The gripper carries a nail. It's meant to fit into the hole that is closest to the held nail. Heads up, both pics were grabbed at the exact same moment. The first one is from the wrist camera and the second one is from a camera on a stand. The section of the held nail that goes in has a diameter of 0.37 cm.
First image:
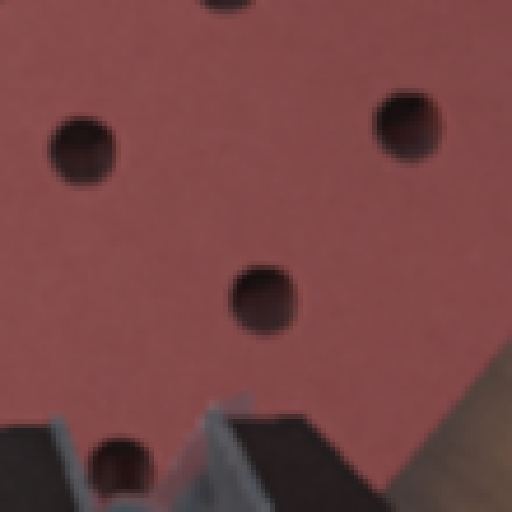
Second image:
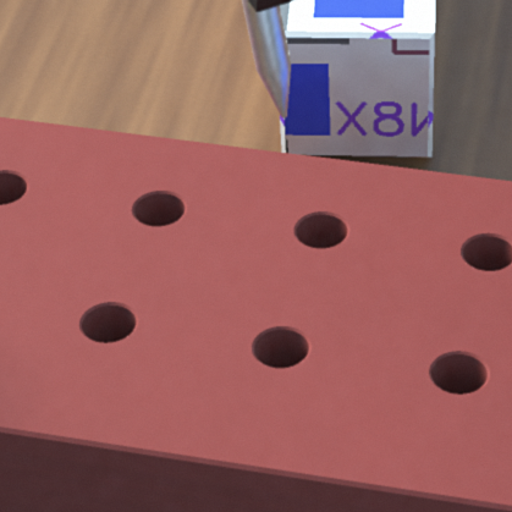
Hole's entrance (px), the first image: [266, 300]
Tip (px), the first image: [250, 394]
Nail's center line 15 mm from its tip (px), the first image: [195, 479]
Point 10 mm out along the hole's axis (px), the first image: [283, 349]
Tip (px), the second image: [284, 117]
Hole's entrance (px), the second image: [281, 347]
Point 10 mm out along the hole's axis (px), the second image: [277, 282]
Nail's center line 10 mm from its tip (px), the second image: [265, 25]
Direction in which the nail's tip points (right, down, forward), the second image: [0.18, 0.89, 0.41]
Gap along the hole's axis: 27.8 mm
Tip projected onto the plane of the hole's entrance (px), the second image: [294, 307]
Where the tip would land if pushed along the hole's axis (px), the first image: [206, 252]
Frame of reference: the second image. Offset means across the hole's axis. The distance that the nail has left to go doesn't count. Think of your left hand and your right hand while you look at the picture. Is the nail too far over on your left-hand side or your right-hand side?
It's too far over on the right-hand side.
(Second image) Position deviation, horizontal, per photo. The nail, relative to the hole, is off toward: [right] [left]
Right
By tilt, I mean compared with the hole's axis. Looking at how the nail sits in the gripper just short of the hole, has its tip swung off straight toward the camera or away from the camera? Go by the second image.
Its tip has swung 21.2° toward the camera.
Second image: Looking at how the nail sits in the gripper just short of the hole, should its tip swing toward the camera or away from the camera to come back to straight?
Its tip should swing 21.2° away from the camera.
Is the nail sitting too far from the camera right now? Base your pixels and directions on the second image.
Yes
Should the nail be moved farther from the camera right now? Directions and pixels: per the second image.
No
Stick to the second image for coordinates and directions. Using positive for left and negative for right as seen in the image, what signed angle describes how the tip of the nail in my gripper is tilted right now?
-8.2°
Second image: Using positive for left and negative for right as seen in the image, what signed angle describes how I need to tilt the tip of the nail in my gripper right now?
8.2°
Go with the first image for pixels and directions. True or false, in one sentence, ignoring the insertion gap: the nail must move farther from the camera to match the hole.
True, it must move farther from the camera.
